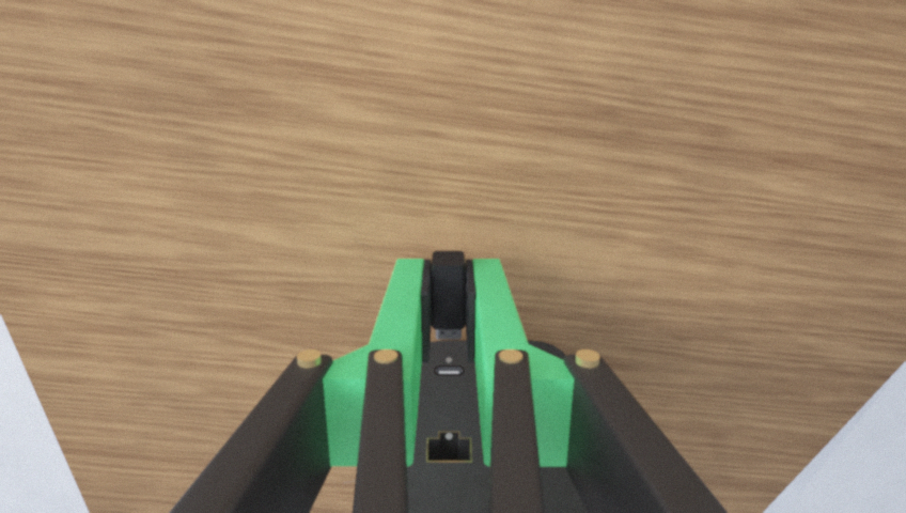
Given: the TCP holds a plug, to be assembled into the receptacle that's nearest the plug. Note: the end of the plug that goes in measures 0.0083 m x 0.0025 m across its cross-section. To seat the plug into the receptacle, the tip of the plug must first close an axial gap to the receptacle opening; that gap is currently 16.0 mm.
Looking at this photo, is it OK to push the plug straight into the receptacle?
Yes. It's lined up and straight, so slide it straight in.
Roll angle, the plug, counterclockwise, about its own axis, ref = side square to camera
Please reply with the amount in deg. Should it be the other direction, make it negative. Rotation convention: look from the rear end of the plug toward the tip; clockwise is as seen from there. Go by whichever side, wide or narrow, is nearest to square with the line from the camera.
0
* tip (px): [448, 337]
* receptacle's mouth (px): [449, 370]
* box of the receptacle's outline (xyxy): [435, 366, 462, 374]
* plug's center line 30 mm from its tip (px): [448, 263]
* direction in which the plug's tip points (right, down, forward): [0.00, 0.78, 0.62]
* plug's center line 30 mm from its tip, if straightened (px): [448, 263]
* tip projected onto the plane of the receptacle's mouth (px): [448, 370]
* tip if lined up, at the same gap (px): [449, 336]
